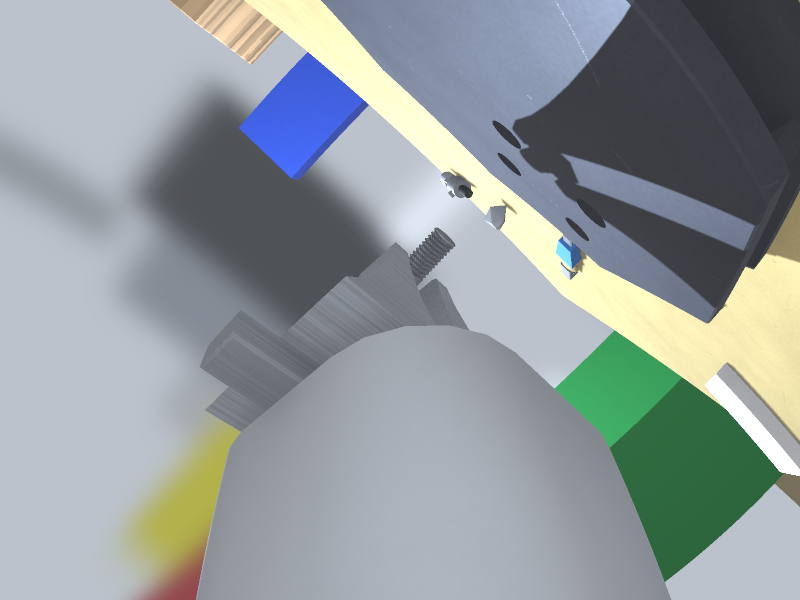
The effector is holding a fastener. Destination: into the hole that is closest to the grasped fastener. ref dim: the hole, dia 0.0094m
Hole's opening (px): (509, 164)
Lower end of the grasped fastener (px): (445, 236)
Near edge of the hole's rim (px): (511, 162)
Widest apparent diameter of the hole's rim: 32 px
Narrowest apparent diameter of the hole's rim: 6 px
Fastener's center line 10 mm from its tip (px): (422, 261)
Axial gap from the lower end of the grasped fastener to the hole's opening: 28.1 mm
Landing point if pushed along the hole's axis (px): (515, 166)
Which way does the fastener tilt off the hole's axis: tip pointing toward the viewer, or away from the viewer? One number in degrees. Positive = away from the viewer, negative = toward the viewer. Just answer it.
-7.7
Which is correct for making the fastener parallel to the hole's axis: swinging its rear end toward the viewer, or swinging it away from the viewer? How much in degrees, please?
Toward, 7.7°
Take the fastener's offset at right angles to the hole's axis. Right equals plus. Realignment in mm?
-1.6 mm
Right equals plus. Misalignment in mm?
1.6 mm
